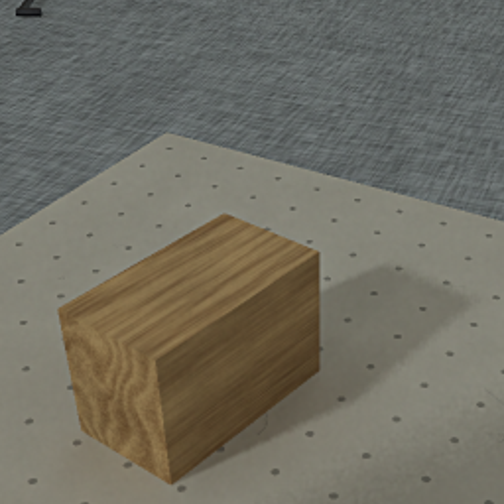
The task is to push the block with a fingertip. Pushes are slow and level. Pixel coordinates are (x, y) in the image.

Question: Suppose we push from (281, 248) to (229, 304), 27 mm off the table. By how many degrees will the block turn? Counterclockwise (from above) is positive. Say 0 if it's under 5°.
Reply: 0
